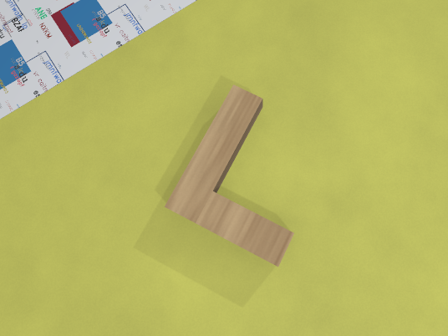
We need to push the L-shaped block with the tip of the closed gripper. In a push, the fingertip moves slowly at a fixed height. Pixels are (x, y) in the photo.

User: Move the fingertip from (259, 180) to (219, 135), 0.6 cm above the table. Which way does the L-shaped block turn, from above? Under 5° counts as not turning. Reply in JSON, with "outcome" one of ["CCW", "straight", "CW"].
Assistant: {"outcome": "CCW"}
